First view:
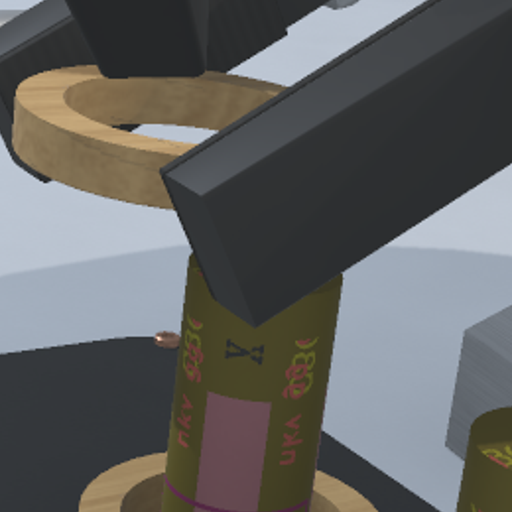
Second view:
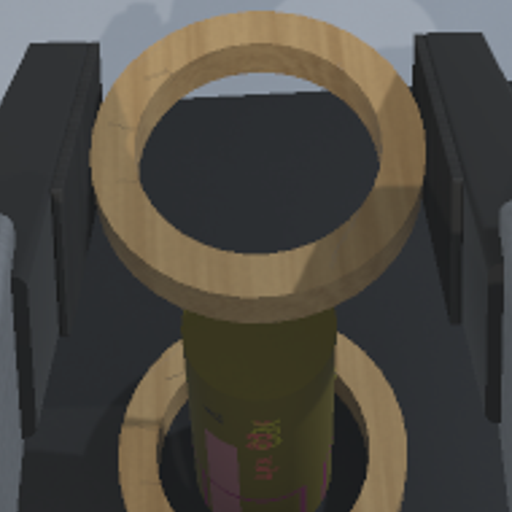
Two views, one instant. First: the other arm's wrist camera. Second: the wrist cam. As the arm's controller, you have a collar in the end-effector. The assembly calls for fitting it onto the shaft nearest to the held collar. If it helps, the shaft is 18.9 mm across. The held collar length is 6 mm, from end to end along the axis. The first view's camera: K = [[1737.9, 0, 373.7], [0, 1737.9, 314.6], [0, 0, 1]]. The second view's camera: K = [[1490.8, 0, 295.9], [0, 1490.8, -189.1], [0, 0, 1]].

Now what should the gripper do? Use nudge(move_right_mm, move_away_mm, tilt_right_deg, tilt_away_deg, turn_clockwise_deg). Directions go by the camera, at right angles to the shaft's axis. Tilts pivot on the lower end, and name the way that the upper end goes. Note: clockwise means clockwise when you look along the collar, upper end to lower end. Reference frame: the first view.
nudge(10.6, 6.5, 0, 0, 0)
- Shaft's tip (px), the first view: [266, 267]
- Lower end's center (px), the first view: [187, 159]
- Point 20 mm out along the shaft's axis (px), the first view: [286, 108]
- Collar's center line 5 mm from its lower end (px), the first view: [192, 117]
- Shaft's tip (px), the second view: [259, 324]
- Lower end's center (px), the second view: [259, 171]
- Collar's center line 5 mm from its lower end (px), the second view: [258, 147]
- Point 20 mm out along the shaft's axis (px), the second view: [256, 237]
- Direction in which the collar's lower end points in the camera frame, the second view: [0.00, 0.73, 0.69]
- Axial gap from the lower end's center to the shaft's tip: 14.1 mm
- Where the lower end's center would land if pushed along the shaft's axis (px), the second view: [261, 233]
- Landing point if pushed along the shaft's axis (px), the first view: [175, 275]
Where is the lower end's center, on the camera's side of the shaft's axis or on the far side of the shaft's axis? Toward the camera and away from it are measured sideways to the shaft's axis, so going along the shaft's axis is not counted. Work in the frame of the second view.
Far side
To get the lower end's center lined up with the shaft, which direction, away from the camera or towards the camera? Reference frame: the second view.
Towards
